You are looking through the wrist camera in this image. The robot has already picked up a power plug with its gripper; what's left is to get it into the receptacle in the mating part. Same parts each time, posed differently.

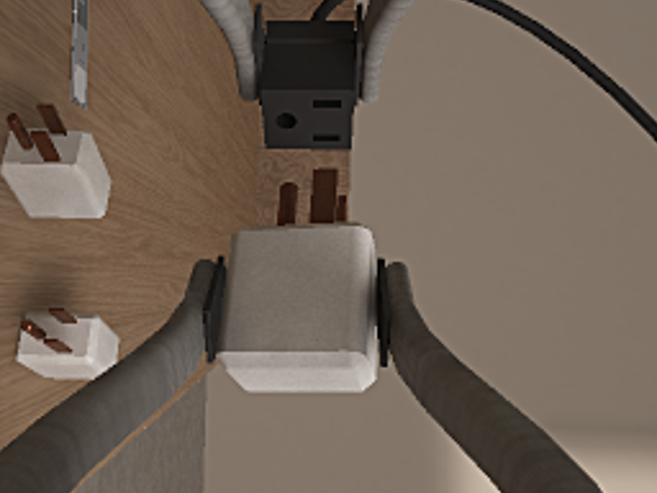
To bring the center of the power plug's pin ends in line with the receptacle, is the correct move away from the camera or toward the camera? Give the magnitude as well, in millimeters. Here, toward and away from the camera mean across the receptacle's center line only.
toward, 2.8 mm
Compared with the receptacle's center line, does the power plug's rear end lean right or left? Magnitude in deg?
left, 2°
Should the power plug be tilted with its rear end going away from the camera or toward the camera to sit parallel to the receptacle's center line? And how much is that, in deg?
toward, 6°

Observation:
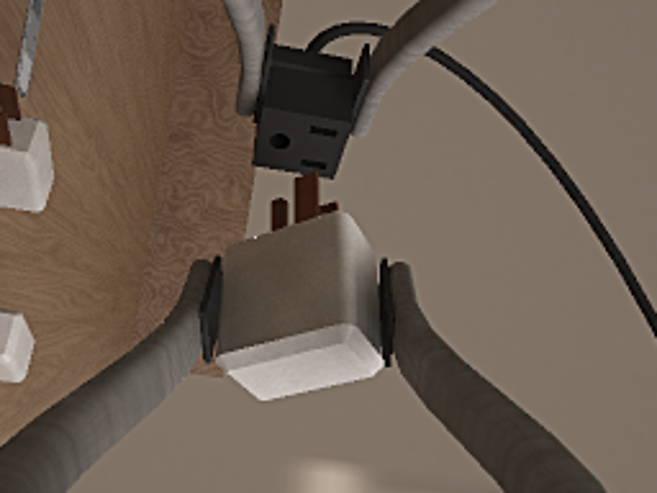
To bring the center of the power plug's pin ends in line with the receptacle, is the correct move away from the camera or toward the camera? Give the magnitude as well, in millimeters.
toward, 1.6 mm
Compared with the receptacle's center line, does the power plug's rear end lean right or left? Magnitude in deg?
right, 3°
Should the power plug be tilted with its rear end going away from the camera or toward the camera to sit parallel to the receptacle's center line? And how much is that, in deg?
0°

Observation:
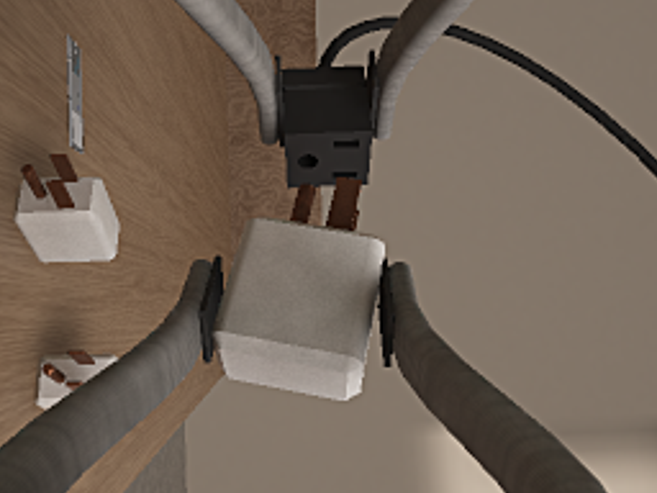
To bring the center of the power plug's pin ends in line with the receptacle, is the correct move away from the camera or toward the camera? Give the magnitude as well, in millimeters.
away, 9.6 mm
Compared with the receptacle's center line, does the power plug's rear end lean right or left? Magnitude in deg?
left, 15°
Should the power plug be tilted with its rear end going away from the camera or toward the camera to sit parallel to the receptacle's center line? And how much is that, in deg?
toward, 2°

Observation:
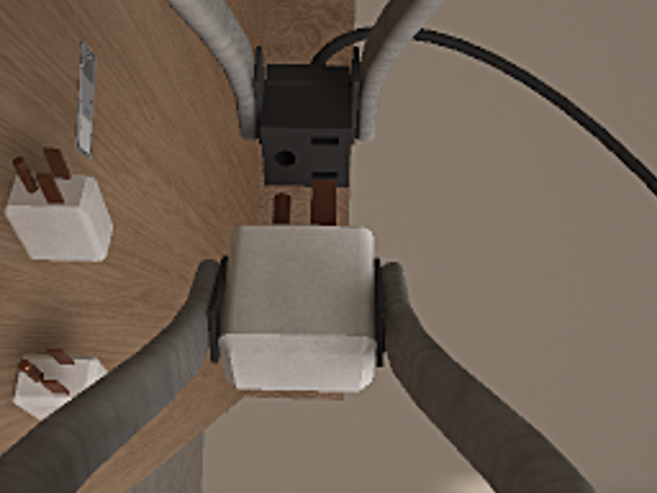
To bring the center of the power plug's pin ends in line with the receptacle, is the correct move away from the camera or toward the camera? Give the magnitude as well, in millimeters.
0.0 mm
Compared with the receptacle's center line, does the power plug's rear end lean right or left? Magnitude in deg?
0°
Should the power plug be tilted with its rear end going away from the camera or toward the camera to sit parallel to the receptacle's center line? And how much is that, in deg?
0°

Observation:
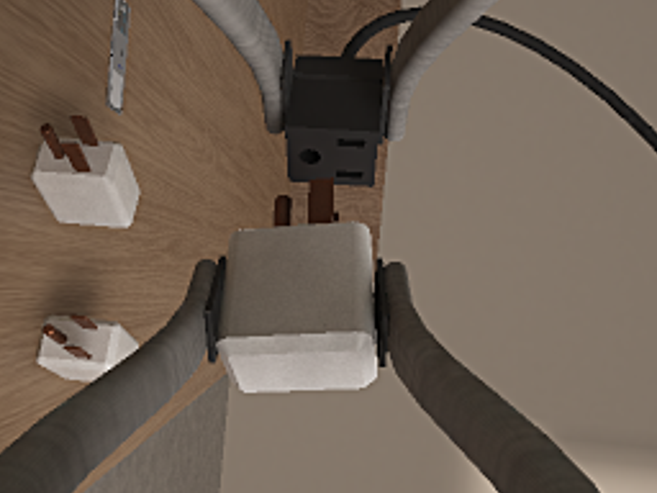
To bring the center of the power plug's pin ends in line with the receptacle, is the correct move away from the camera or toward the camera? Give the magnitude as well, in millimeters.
toward, 2.9 mm
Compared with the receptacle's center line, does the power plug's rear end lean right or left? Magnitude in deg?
right, 4°
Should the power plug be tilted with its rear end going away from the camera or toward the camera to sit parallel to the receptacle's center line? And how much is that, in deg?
away, 6°

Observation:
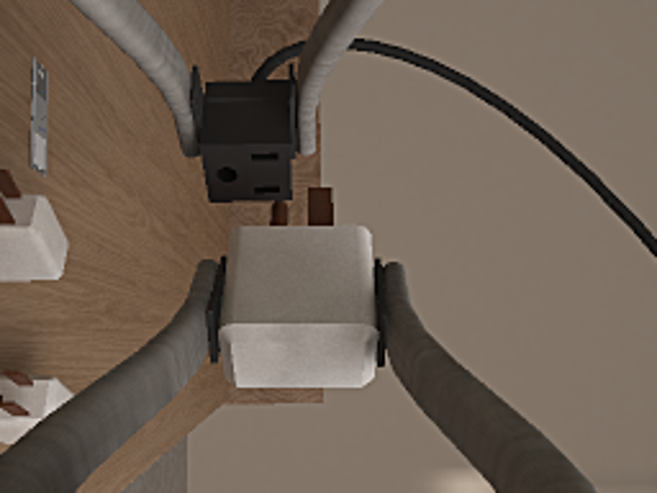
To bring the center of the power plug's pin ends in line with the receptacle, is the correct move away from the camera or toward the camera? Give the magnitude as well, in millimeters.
away, 0.9 mm
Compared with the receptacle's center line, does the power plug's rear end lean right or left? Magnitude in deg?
left, 2°
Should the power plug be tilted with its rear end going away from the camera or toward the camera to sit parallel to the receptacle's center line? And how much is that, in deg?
away, 6°

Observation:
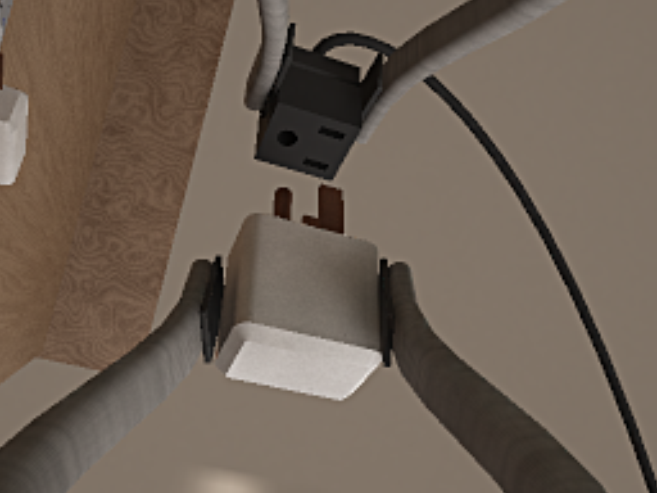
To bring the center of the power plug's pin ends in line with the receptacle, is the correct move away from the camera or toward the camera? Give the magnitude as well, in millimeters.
away, 0.1 mm
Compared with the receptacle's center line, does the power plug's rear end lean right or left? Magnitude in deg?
0°
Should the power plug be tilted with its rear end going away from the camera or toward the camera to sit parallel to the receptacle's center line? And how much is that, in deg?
0°

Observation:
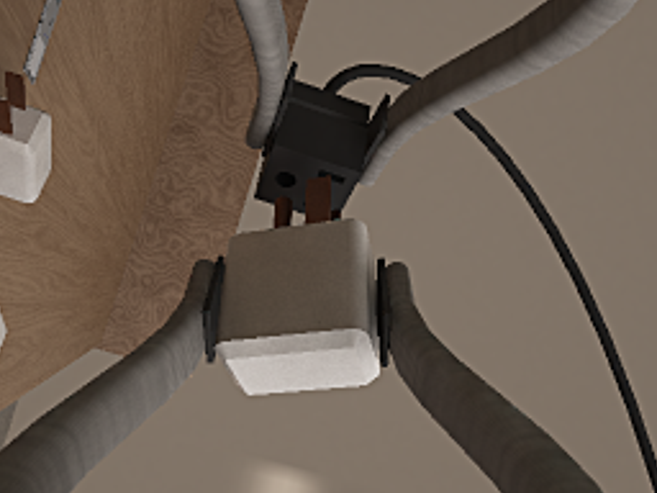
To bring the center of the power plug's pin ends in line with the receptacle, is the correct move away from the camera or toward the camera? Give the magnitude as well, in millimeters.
away, 1.6 mm
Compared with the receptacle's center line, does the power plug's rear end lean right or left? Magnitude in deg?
right, 6°
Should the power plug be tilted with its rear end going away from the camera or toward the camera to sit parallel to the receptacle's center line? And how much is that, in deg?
away, 1°
